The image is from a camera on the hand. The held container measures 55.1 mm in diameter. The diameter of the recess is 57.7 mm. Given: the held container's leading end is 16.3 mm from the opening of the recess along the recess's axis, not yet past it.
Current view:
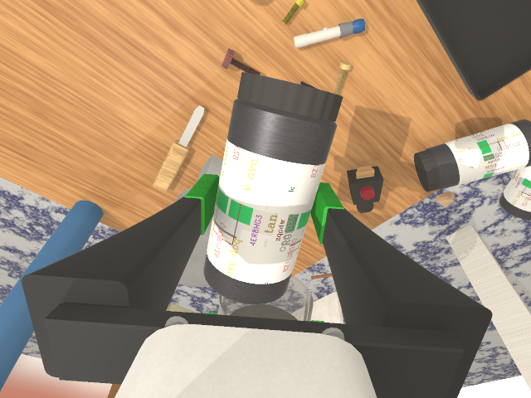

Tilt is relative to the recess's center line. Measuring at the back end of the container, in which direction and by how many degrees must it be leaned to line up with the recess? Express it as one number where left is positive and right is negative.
+9°
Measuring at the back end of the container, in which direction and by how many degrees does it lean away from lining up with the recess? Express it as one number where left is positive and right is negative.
-9°
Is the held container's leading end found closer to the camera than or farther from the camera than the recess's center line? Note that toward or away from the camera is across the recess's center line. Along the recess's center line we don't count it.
Closer
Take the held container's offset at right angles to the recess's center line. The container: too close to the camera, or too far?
Too close
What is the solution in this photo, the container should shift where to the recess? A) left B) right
B
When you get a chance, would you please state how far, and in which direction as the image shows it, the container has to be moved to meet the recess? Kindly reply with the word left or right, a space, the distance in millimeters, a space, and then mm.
right 14.4 mm
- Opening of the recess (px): (266, 295)
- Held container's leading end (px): (245, 276)
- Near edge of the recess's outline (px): (265, 327)
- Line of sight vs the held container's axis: 54 deg
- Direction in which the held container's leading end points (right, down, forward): [-0.22, 0.91, 0.34]
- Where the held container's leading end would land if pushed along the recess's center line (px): (244, 296)
